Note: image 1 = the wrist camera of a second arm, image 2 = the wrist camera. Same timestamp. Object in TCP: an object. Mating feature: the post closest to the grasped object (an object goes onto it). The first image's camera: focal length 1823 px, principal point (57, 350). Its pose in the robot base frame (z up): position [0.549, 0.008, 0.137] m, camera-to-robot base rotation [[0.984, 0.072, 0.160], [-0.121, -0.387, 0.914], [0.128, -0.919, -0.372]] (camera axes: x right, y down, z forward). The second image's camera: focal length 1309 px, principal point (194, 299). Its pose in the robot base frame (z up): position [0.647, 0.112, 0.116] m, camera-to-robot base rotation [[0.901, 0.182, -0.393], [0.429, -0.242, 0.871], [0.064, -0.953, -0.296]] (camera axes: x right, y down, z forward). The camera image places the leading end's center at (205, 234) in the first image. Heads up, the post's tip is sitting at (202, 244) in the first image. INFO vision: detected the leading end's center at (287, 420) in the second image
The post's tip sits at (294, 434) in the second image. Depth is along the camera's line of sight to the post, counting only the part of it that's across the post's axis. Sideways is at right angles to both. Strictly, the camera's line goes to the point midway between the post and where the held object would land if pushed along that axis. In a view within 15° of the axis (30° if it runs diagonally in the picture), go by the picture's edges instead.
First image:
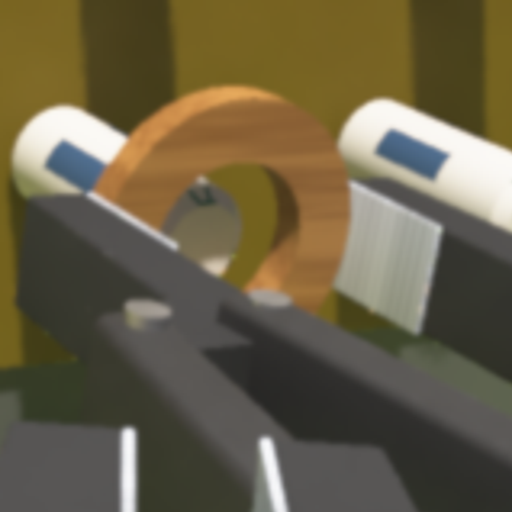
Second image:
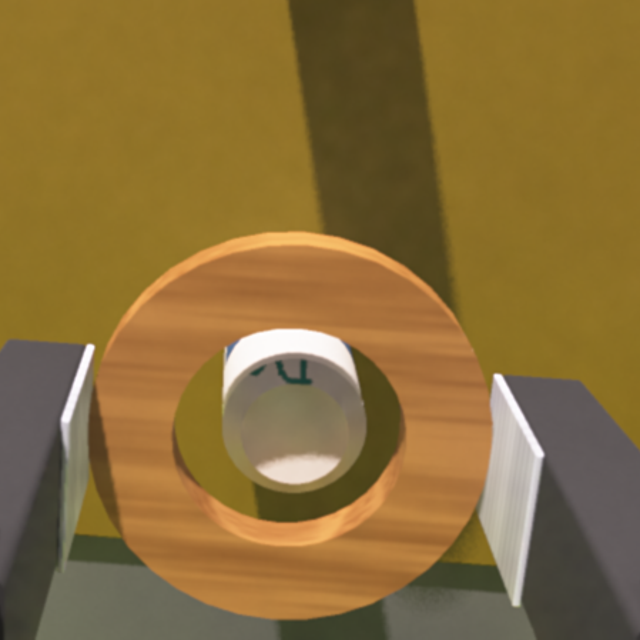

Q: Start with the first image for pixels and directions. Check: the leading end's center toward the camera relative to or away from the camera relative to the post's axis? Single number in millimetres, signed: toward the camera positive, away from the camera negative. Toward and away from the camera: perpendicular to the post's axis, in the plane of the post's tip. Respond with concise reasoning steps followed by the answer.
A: The first image: leading end at (205, 234), post at (202, 244)
The second image: leading end at (287, 420), post at (294, 434)
Let g be the gap along the axis, d the offset away from the first image's camera, and s the offset downward in the first image
s ≈ -1.4 mm
In the first image it looks -0.4 mm out along the axis: 0.66 g + 0.75 d = -0.4
In the second image it looks -0.7 mm across the axis (right is positive): 0.79 d - 0.61 s = -0.7
Solving: g = 1.6 mm, d = -2.0 mm
=> 2.0
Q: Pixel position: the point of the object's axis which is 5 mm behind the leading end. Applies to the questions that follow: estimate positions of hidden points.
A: (227, 247)
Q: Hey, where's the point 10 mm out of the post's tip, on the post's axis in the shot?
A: (246, 271)
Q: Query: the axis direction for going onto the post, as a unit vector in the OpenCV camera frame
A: [-0.50, -0.38, 0.78]
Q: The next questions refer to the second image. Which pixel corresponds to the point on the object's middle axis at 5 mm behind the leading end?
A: (288, 440)
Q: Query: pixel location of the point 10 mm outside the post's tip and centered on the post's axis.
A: (298, 475)
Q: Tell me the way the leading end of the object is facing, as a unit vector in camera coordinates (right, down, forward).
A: [0.04, -0.30, 0.95]
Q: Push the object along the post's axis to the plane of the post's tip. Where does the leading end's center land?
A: (286, 415)
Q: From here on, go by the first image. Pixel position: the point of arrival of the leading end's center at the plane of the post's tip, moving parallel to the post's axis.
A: (198, 230)
